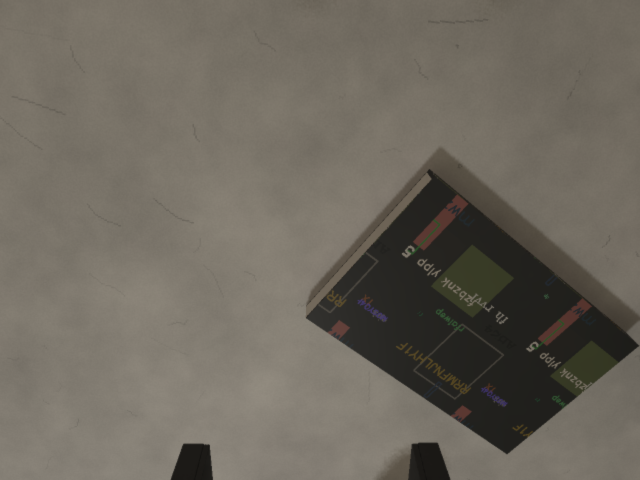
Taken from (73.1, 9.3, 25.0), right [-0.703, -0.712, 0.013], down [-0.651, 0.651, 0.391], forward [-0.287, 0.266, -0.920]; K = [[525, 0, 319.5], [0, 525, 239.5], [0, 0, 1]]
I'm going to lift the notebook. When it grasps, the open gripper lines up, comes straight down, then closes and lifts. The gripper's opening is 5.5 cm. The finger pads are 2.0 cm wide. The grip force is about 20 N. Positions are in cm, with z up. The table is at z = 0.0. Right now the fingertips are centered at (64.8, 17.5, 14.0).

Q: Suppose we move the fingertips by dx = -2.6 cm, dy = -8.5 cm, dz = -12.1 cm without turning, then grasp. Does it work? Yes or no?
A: No
